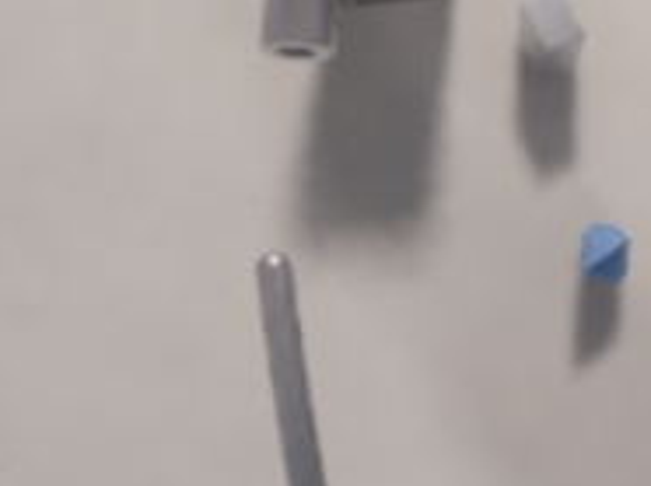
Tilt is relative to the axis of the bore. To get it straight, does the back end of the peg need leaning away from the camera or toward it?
Away from the camera
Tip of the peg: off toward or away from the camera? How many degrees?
Away, 8°
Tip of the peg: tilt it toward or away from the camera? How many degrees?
Toward, 8°
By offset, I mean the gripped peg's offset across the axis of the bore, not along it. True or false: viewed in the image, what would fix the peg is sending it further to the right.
True
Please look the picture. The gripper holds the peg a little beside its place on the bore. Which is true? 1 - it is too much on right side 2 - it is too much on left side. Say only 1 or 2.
2
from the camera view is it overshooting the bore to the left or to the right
to the left
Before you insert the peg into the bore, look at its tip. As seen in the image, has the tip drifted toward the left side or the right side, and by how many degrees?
The left side, 9 degrees
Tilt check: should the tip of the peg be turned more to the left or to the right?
right
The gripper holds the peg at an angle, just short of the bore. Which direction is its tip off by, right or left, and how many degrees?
Left, 9 degrees
